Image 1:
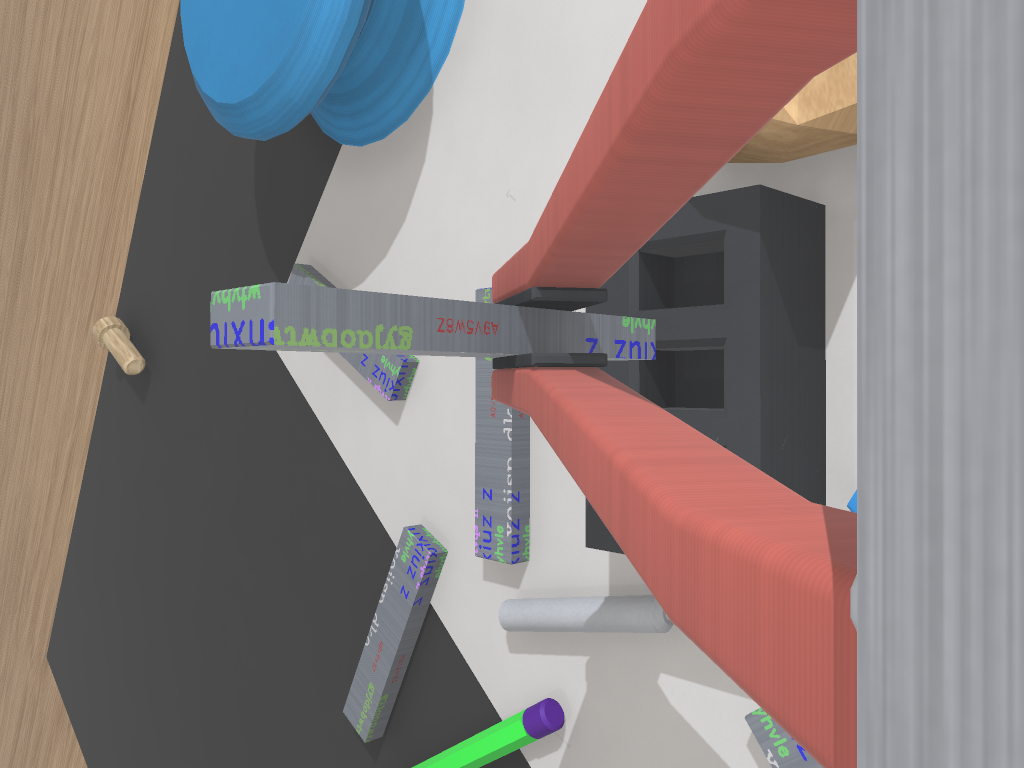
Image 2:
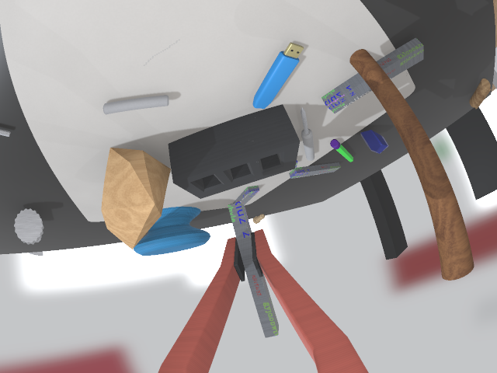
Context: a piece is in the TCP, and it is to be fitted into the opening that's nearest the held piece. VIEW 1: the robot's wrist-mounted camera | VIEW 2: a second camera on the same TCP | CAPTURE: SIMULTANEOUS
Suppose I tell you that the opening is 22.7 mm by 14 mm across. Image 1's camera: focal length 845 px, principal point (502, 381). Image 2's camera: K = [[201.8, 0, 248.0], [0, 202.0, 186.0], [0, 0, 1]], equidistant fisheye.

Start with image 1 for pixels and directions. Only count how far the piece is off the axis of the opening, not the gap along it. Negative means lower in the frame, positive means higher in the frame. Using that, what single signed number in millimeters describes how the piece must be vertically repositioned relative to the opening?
-7.7 mm

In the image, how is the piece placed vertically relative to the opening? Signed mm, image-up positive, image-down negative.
+7.7 mm

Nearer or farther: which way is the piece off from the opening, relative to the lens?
Nearer

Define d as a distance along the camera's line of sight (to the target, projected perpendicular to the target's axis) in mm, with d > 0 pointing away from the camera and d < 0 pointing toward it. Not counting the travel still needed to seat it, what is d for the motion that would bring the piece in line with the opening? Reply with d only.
1.1

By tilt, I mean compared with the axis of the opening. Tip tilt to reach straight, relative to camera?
2° toward the camera.

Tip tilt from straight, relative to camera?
2° away from the camera.

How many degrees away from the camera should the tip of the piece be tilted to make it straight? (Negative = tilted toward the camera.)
-2°
